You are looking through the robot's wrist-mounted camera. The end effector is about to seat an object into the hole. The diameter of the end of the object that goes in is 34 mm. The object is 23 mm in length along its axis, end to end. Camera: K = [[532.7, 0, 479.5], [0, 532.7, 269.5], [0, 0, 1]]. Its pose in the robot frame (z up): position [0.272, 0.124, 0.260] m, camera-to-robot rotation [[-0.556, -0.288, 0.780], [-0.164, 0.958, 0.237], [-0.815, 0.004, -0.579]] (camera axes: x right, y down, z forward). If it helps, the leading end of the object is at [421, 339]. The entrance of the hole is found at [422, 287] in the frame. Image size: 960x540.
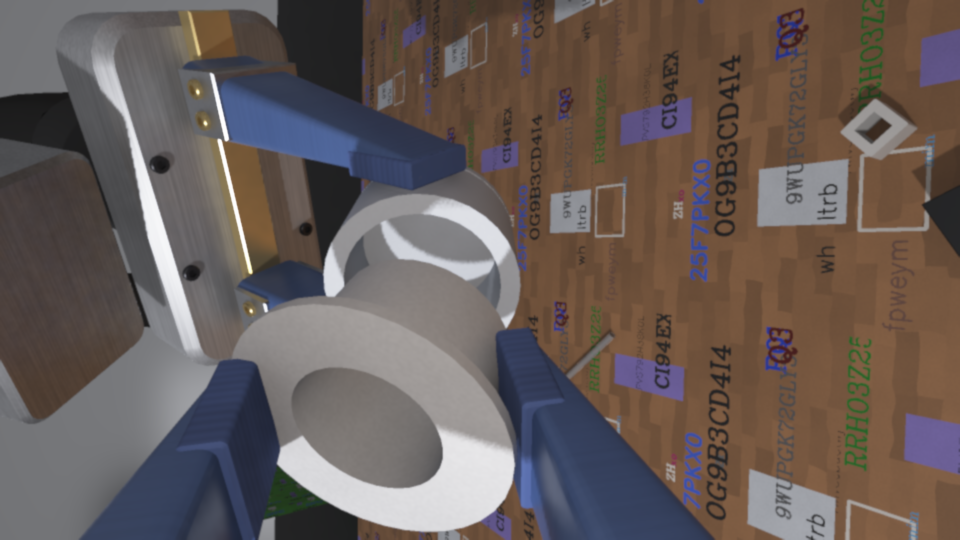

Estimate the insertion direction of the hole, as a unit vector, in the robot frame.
[0.83, -0.22, -0.51]
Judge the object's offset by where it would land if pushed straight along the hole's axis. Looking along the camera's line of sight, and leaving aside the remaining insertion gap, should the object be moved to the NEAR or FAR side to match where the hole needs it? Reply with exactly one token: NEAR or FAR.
FAR
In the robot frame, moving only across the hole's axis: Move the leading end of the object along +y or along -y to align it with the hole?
+y
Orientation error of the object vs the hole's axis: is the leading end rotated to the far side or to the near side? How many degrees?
8° to the near side
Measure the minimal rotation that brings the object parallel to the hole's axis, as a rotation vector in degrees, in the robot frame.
[1, -15, 8]
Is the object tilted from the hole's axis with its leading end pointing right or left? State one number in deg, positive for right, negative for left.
15
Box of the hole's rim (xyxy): [343, 214, 500, 351]
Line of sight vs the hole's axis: 29°
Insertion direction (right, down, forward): [-0.01, -0.45, 0.89]
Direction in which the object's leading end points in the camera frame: [0.28, -0.50, 0.82]
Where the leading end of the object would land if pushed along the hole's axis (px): [430, 284]
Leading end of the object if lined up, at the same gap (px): [412, 342]
